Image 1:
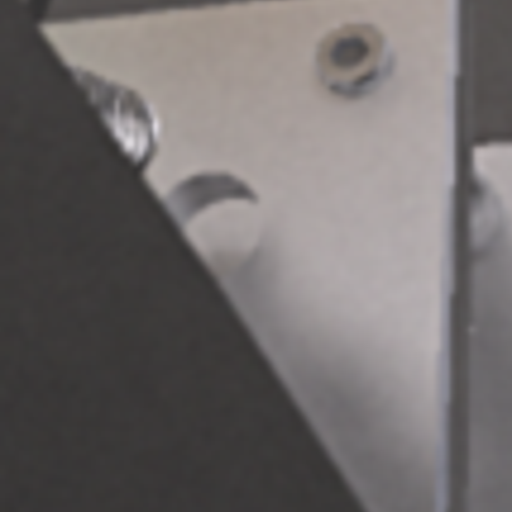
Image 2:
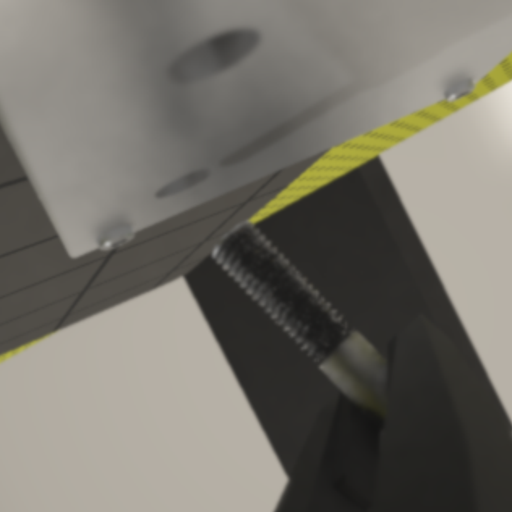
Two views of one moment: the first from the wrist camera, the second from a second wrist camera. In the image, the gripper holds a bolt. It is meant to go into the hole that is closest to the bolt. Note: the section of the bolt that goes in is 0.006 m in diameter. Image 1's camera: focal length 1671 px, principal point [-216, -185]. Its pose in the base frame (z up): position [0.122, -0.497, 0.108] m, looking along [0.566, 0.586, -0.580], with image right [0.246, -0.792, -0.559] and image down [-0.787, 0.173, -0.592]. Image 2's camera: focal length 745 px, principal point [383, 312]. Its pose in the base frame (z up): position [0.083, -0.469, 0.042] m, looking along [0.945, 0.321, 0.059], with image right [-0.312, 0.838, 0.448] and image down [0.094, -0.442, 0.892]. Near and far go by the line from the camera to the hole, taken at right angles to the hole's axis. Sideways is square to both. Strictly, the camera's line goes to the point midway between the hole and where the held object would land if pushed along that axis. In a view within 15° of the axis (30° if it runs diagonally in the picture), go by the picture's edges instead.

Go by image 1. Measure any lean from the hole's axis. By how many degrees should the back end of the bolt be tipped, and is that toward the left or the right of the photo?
18°, toward the right.
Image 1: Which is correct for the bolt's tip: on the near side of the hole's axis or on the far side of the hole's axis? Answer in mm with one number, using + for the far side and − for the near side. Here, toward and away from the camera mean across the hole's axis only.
+3
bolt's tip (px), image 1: [122, 142]
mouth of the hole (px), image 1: [204, 226]
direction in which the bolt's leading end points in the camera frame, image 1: [0.78, 0.38, 0.50]
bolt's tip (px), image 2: [230, 238]
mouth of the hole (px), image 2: [184, 183]
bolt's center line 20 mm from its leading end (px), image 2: [354, 366]
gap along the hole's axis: 7 mm
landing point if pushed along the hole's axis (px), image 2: [200, 180]
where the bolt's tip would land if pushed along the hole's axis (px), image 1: [175, 199]
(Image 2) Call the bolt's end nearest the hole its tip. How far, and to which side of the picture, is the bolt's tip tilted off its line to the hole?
17° to the left
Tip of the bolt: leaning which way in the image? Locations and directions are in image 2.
Left
